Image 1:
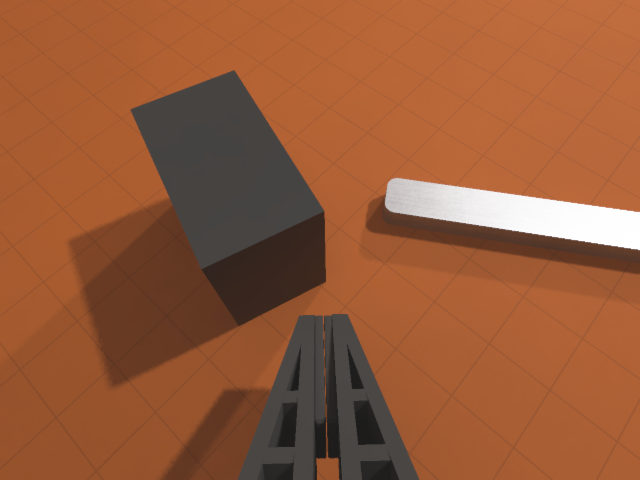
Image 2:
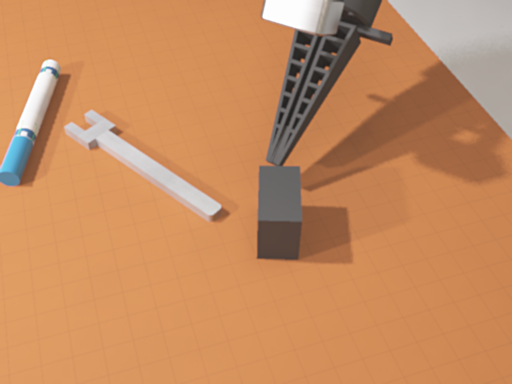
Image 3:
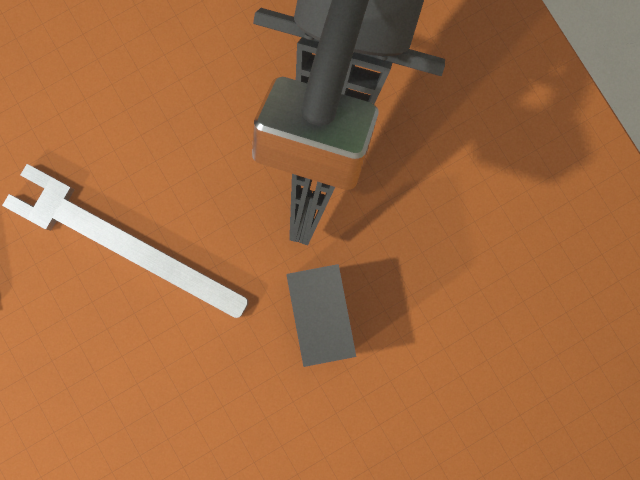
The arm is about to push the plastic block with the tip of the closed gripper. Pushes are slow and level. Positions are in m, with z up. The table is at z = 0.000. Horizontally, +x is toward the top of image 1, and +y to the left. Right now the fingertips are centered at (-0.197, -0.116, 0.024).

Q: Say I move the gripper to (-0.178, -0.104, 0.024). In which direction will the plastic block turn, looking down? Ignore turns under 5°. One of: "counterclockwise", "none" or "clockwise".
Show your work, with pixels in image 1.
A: The push goes from (323, 331) to (275, 257).
In image 1, it goes mostly up.
The center of mass is at (236, 203). Projected to the push's height, it's at (234, 196).
The push's line passes through the center of mass.
Pushing up, through the center of mass, slides it with almost no turn.
Answer: none

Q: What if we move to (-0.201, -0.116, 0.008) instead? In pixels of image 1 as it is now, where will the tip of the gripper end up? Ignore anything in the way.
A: (324, 364)

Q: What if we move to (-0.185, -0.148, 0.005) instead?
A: (436, 305)

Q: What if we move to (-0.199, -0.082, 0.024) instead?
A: (173, 341)

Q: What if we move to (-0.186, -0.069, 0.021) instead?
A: (135, 293)

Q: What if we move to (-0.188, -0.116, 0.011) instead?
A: (324, 309)

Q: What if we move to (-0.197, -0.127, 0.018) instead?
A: (369, 338)
